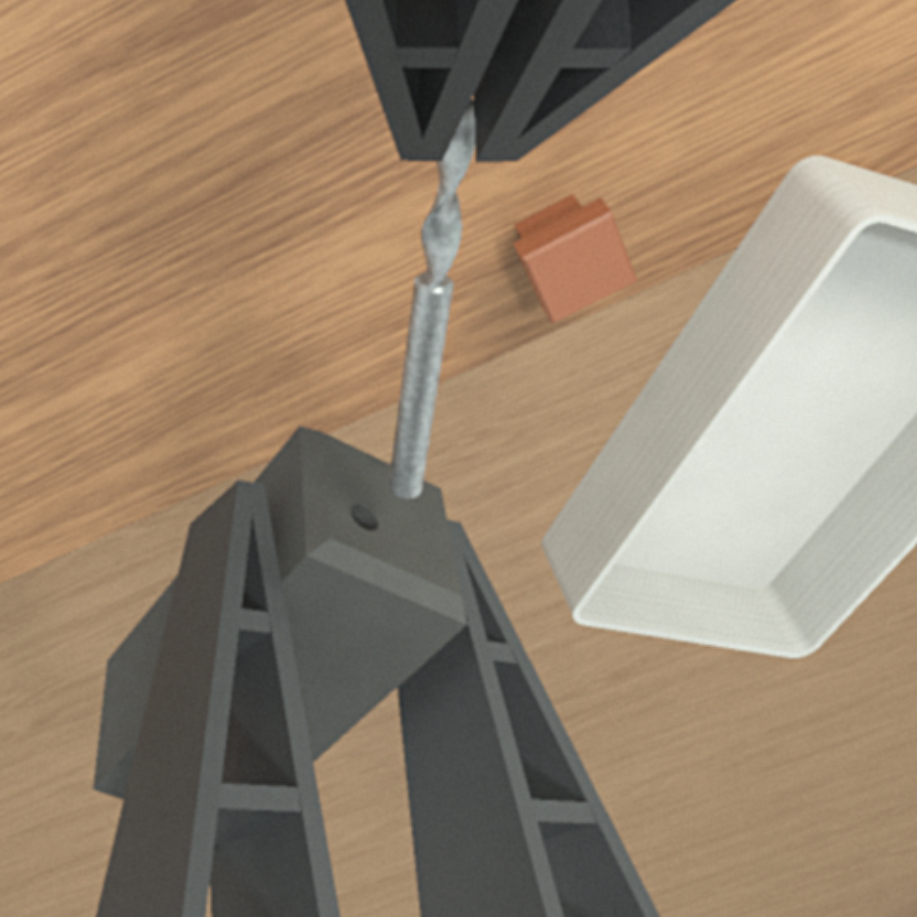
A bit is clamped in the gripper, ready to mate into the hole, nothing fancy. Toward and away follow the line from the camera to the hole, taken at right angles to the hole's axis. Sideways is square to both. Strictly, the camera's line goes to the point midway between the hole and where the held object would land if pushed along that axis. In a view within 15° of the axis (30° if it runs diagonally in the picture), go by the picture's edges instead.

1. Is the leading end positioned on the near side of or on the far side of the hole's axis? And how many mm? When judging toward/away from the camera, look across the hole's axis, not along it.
Near side, 2 mm
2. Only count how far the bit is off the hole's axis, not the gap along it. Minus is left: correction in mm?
-1 mm
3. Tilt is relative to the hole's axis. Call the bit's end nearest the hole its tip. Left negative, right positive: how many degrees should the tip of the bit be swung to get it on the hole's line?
-25°
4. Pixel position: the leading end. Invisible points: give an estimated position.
(404, 489)
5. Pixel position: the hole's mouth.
(364, 517)
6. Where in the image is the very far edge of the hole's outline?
(370, 511)
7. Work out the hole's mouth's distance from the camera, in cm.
13.4 cm
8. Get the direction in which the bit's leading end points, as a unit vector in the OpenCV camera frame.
[0.00, 0.74, 0.67]
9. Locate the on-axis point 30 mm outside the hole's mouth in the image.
(539, 329)
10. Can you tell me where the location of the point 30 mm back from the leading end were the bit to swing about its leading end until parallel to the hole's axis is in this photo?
(597, 285)
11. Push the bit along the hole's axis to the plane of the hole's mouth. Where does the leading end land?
(364, 532)
